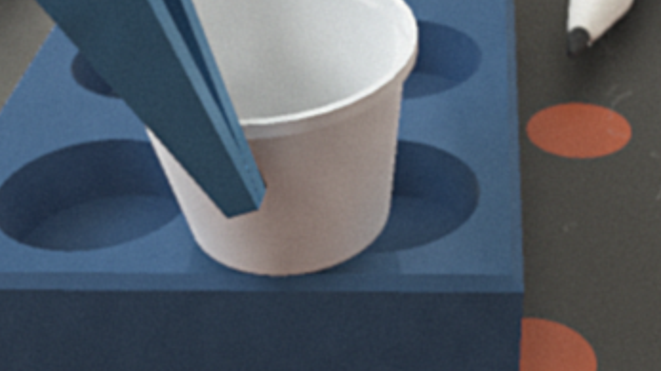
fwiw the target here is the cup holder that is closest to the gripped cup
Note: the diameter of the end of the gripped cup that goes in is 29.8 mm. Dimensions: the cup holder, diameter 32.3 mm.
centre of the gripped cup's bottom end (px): (290, 209)
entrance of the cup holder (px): (378, 192)
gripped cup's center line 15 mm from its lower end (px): (276, 123)
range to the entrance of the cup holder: 17.4 cm
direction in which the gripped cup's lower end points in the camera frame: [0.02, 0.65, 0.76]
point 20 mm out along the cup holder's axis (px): (370, 74)
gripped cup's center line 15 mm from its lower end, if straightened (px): (277, 119)
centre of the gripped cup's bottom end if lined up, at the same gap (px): (377, 176)
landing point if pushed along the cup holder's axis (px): (292, 226)
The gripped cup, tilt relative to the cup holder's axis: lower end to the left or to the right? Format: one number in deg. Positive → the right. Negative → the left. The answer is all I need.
0.6
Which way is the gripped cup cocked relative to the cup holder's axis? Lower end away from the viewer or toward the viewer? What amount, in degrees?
3.5° away
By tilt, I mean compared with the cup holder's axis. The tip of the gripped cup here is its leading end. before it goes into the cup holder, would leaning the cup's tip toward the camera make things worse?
no
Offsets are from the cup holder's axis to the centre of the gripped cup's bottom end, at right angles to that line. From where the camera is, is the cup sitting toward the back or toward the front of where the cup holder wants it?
front
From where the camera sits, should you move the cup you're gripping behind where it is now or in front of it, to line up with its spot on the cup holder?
Behind
